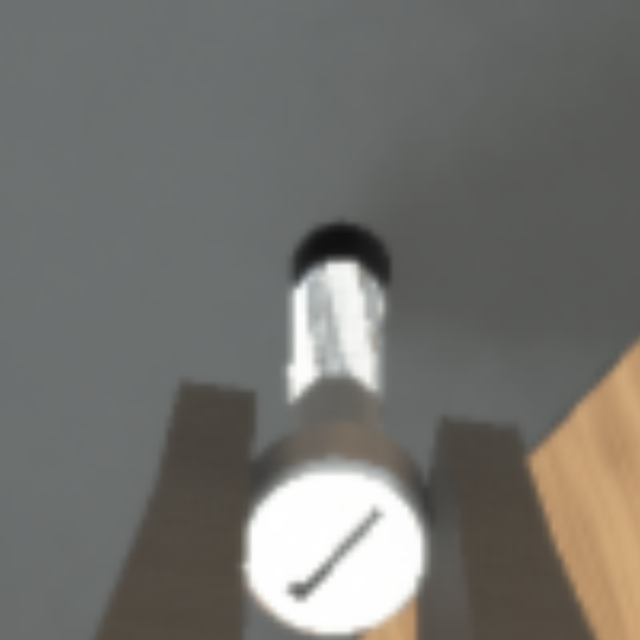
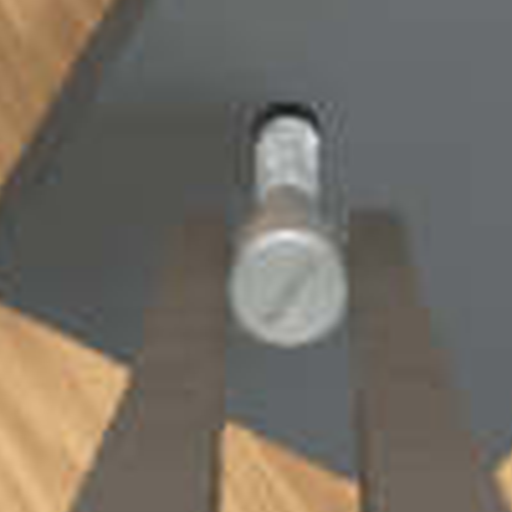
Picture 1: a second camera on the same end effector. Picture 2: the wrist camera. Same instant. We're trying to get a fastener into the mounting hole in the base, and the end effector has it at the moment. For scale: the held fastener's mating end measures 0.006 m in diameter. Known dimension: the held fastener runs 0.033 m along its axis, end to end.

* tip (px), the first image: [338, 298]
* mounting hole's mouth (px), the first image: [341, 268]
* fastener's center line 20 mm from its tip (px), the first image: [336, 440]
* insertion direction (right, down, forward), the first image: [-0.01, -0.25, 0.97]
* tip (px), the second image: [288, 142]
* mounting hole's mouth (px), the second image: [287, 132]
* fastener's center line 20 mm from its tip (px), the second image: [288, 227]
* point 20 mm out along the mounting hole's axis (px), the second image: [287, 215]
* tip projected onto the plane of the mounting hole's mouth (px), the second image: [288, 127]
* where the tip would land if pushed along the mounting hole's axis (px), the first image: [338, 275]
